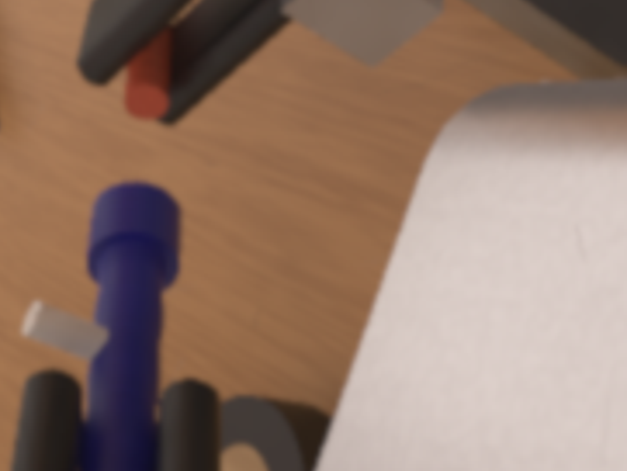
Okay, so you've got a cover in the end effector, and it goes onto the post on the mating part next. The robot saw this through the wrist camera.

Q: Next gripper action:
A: It's lined up and straight, so guide it straight on.

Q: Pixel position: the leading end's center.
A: (137, 213)

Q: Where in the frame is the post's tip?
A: (145, 103)

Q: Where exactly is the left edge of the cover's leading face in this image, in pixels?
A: (92, 210)

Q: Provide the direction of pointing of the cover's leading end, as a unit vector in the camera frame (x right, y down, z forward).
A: [0.05, -0.60, 0.79]

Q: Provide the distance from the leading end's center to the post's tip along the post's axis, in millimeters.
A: 24 mm

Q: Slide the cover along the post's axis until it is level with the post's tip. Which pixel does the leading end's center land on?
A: (145, 103)

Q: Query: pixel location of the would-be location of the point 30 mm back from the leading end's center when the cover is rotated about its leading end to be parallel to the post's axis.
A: (122, 394)

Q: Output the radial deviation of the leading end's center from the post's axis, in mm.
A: 0 mm
